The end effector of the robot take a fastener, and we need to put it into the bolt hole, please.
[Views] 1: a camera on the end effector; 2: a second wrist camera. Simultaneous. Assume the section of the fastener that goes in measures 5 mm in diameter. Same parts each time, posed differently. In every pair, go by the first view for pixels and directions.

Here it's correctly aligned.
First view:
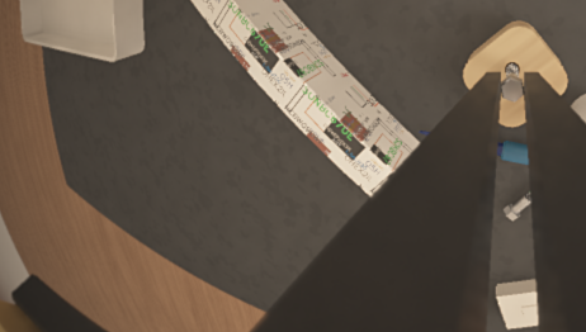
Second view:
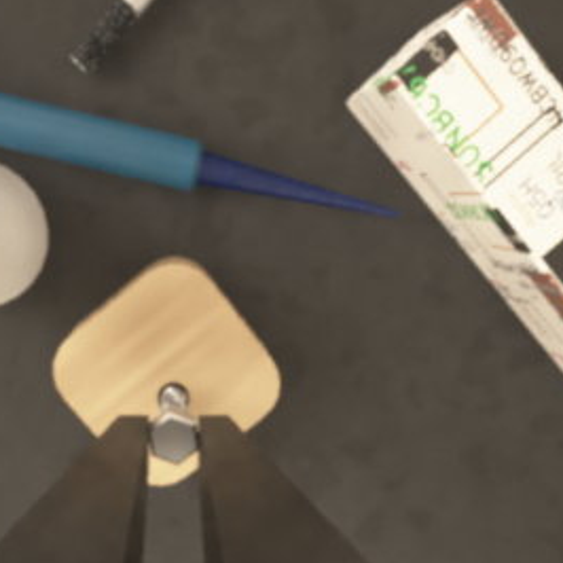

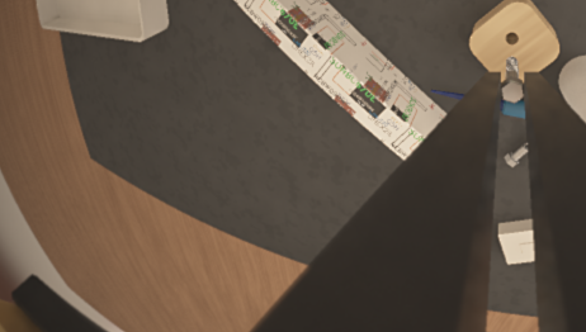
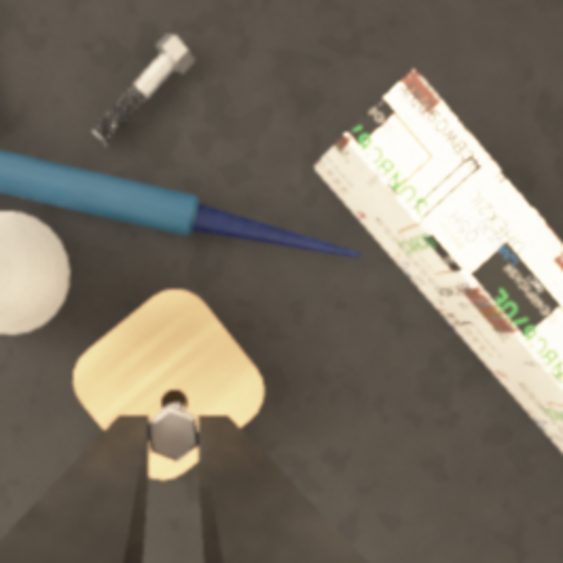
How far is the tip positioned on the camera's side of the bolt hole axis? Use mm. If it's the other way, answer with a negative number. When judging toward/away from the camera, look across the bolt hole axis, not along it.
-0.5
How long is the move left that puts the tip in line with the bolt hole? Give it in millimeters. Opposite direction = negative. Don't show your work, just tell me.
0.0
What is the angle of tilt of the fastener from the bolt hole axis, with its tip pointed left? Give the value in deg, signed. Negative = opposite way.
0
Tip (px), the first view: [512, 61]
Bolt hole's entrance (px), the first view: [512, 38]
